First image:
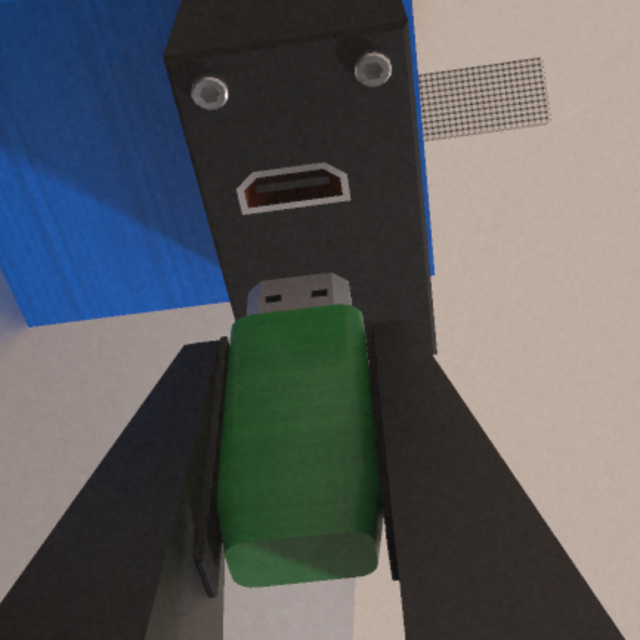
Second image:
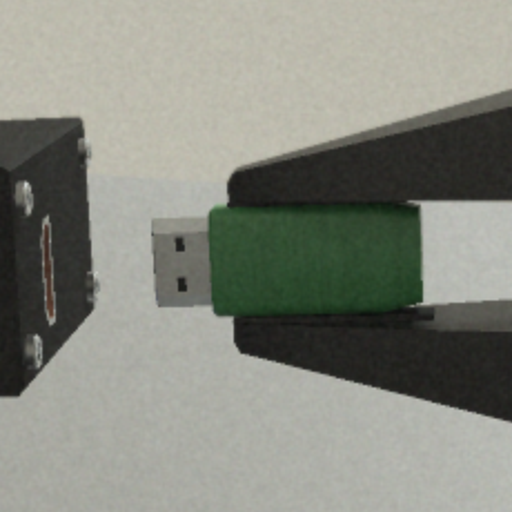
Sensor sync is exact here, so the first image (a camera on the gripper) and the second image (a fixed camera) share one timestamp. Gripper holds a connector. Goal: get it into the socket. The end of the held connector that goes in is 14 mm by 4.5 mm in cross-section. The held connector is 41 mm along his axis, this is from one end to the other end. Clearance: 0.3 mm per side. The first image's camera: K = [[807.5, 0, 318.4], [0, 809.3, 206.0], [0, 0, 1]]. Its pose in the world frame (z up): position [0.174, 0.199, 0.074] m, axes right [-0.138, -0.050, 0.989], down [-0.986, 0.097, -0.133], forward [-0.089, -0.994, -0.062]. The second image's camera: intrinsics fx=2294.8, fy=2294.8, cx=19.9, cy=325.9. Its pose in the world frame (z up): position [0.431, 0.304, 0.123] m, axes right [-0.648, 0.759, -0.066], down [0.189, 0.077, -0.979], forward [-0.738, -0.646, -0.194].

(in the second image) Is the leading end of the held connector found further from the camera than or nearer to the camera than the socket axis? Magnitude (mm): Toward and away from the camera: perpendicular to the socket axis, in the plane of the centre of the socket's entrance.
Further, 6.4 mm
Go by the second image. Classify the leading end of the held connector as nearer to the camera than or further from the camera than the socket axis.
Further
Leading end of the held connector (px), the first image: (298, 288)
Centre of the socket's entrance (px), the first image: (292, 187)
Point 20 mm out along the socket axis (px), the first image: (292, 271)
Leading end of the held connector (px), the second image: (155, 262)
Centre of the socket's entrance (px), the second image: (47, 272)
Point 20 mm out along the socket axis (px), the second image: (176, 268)
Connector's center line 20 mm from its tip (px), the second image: (284, 258)
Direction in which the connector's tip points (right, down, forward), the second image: [-0.98, 0.03, 0.21]
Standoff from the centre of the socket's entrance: 15.8 mm
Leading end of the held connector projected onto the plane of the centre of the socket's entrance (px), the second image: (55, 265)
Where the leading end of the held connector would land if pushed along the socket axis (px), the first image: (298, 222)
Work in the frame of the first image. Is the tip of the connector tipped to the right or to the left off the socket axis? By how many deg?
Left, 0.4 degrees
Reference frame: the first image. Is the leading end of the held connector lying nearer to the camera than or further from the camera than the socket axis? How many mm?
Further, 6.4 mm
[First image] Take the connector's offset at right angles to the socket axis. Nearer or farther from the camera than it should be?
farther
